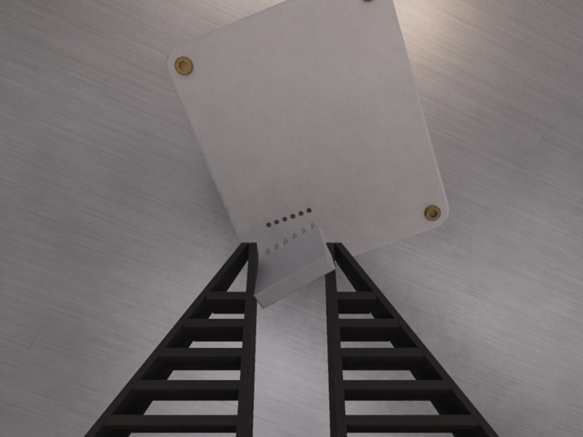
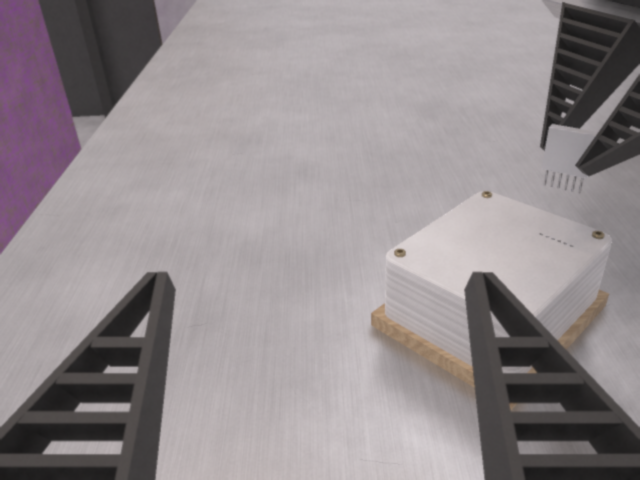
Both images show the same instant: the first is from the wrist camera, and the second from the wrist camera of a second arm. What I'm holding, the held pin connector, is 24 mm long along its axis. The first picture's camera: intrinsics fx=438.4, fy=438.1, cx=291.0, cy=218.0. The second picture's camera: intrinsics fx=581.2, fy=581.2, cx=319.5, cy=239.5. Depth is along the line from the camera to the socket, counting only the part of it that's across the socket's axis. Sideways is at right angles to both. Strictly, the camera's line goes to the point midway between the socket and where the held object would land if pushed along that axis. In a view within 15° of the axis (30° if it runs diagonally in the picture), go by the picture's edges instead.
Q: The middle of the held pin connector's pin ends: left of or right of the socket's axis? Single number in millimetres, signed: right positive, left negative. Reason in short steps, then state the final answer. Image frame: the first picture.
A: Tip at (290, 237), socket at (288, 218)
Gap along the axis ≈ 23.7 mm
Pushed straight in, it lands at (289, 209)
Its miss has a component of 0.9 px right
Scale that way ≈ 3.4 px/mm
Offset = 0.9 / 3.4 = 0.3 mm
Final answer: 0.3
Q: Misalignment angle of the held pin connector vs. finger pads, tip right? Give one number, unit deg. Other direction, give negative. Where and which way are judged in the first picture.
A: -2
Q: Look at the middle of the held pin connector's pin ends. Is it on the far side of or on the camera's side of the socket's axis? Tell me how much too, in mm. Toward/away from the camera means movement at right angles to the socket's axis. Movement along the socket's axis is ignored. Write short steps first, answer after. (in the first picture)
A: The first picture: tip at (290, 237), socket at (288, 218)
The second picture: tip at (561, 188), socket at (556, 239)
Let g be the gap along the axis, d the offset away from the first picture's camera, and s the offset to the right in the first picture
s ≈ 0.3 mm
In the first picture it looks 4.7 mm out along the axis: 0.31 g + 0.95 d = 4.7
In the second picture it looks 19.2 mm out along the axis: 0.85 g + 0.4 d + 0.34 s = 19.2
Solving: g = 23.8 mm, d = -2.8 mm
Final answer: 2.8 mm to the camera's side
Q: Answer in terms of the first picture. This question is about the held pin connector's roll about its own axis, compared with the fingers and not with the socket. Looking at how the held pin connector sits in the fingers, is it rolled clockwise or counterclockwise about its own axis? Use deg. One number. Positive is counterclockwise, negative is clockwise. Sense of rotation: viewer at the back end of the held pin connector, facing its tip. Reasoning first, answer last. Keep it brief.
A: Across its tip, its midline runs from (266, 251) to (314, 223)
Square in the fingers, that would run from (262, 237) to (317, 237)
So it's rolled about 31° counterclockwise
Final answer: 31
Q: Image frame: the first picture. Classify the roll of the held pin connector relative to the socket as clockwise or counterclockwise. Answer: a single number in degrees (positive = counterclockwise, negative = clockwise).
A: 11
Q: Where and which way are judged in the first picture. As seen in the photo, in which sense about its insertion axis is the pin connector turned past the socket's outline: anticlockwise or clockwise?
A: anticlockwise
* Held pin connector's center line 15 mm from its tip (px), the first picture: (292, 264)
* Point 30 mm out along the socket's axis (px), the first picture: (289, 257)
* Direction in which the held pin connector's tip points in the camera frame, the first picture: [-0.04, -0.33, 0.94]
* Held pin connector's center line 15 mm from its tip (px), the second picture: (569, 151)
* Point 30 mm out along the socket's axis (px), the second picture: (570, 172)
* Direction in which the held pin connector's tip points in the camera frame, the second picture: [0.03, 0.85, 0.52]
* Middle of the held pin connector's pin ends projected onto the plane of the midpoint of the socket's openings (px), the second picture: (550, 241)
